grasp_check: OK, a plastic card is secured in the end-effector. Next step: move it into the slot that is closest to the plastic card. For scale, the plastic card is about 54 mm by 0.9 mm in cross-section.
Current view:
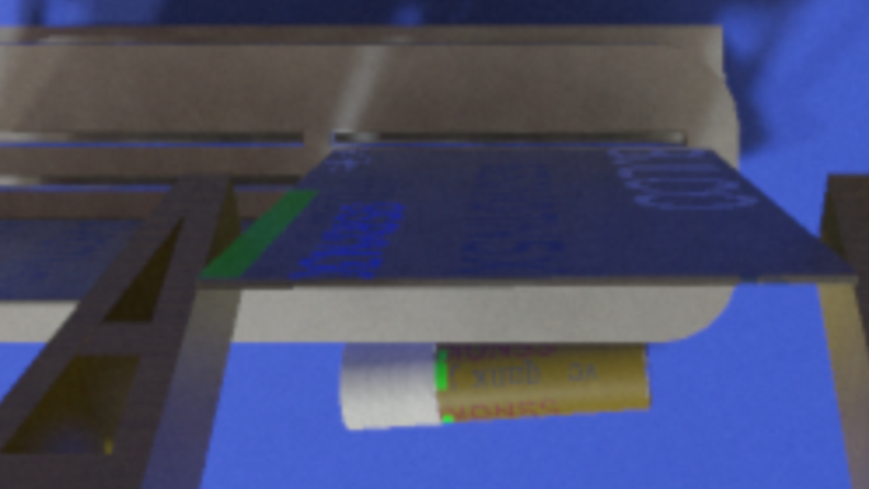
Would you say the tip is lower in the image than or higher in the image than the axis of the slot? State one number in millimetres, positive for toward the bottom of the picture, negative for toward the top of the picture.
0.0

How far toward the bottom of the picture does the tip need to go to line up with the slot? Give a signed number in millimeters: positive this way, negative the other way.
0.0

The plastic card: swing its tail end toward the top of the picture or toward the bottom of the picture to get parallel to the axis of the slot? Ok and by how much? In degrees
0°

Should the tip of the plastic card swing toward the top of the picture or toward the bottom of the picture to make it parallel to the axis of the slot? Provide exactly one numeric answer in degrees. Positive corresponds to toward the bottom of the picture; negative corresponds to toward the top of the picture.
0

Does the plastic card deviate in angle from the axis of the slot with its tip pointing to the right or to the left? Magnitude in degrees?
Left, 2°

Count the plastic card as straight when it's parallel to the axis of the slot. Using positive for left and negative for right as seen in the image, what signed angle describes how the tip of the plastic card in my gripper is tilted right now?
2°

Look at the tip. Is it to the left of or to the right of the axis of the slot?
Right
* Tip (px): (523, 151)
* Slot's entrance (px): (508, 138)
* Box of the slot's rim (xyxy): [338, 133, 678, 143]
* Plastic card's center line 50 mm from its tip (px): (526, 208)
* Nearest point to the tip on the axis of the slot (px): (503, 151)
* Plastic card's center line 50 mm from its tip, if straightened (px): (509, 207)
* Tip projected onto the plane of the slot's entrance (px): (526, 138)
